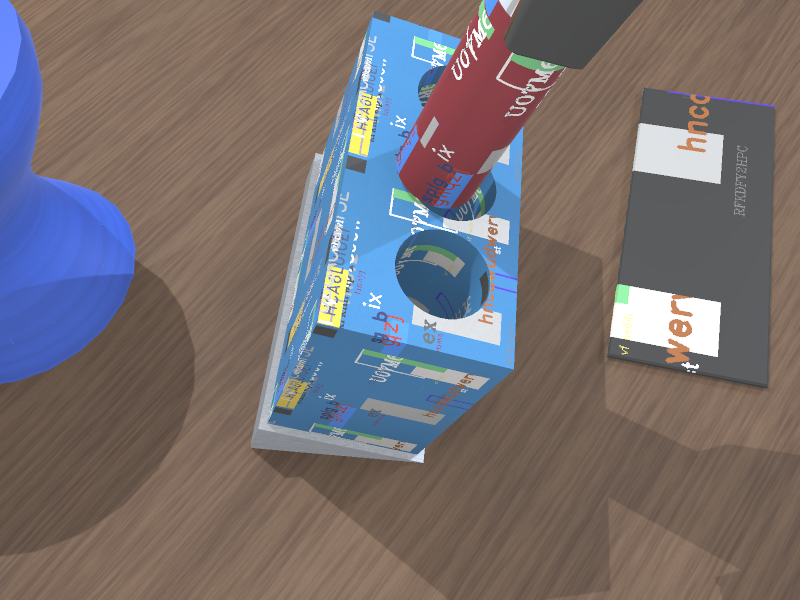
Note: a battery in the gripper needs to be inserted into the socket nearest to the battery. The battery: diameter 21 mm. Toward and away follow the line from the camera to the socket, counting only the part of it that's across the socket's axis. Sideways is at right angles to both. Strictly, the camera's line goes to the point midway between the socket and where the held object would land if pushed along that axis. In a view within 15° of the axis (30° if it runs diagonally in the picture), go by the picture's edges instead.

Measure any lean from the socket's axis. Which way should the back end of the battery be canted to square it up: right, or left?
It should be canted left.

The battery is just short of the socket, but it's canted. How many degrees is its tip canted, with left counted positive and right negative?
+1.7°

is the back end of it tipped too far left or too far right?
right

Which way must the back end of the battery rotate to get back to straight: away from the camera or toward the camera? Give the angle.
Toward the camera, 2.6°

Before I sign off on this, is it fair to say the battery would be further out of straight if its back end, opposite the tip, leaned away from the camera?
Yes

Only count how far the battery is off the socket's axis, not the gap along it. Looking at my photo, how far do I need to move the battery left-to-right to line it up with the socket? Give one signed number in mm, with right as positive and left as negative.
+4.4 mm

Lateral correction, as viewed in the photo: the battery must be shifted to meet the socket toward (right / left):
Right
